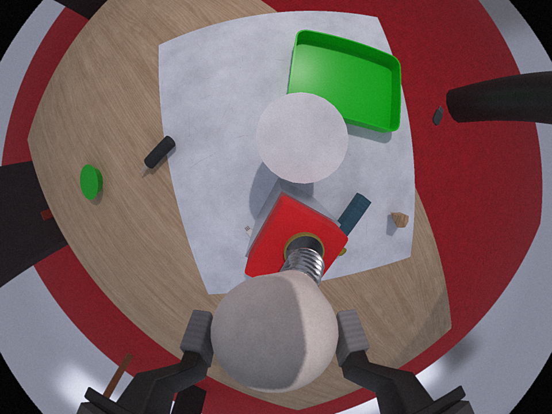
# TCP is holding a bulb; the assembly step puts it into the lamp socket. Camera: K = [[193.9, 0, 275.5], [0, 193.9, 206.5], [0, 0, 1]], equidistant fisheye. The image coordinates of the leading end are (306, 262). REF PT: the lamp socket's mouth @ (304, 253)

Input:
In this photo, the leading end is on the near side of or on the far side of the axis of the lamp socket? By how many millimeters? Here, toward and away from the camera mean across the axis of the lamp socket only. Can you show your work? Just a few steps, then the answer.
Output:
Leading end at (306, 262), lamp socket at (304, 253)
Gap along the axis ≈ 8.2 mm
Pushed straight in, it lands at (304, 257)
Its miss has a component of 3.6 px to the far side
Scale that way ≈ 1.21 px/mm
Offset = 3.6 / 1.21 = 3.0 mm
Answer: far side, 3.0 mm
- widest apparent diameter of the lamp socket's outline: 38 px
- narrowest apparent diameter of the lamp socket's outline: 32 px
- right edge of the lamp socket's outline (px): (322, 247)
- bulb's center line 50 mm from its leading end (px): (281, 319)
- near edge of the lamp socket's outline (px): (299, 237)
